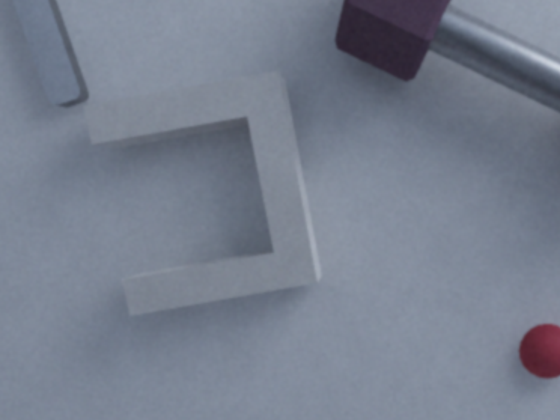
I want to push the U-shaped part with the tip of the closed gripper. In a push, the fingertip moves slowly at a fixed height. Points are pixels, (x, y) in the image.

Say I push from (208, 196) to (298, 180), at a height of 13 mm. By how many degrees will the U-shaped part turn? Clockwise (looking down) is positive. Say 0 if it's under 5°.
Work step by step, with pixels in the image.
In the image, it goes mostly right.
The center of mass is at (228, 192).
The push's line passes through the center of mass.
Pushing right, through the center of mass, slides it with almost no turn.
Answer: 0
